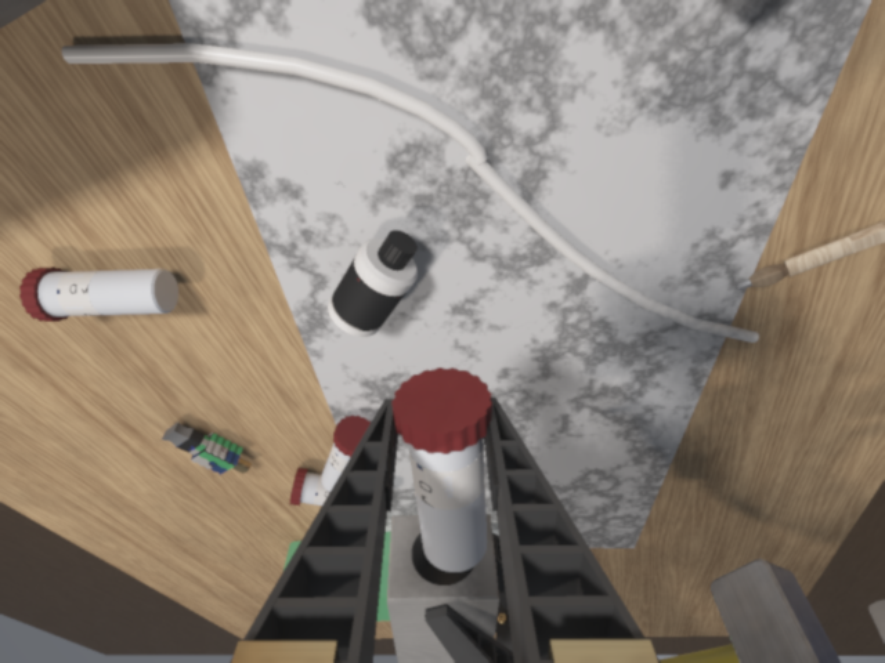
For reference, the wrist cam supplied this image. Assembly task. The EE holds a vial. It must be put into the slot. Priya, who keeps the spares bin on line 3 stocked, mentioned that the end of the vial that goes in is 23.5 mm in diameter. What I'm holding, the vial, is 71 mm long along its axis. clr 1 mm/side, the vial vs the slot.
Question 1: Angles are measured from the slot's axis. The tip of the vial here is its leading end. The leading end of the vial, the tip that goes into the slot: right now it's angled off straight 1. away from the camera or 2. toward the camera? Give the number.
2
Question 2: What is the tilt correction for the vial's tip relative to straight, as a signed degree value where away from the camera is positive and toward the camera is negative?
+6°
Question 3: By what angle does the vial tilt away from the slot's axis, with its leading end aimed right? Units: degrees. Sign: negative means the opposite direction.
3
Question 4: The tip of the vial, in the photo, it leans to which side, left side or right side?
right
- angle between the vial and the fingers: 84°
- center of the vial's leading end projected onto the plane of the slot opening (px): (455,560)
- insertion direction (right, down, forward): [0.03, 0.77, 0.64]
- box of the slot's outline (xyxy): [411, 523, 476, 585]
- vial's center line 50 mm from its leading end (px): (446,447)
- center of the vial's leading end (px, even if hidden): (455,543)
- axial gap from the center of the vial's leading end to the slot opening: 12.1 mm
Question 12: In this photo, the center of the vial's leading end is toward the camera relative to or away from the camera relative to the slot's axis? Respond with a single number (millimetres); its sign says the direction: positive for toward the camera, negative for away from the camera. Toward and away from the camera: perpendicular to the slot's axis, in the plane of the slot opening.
2.8
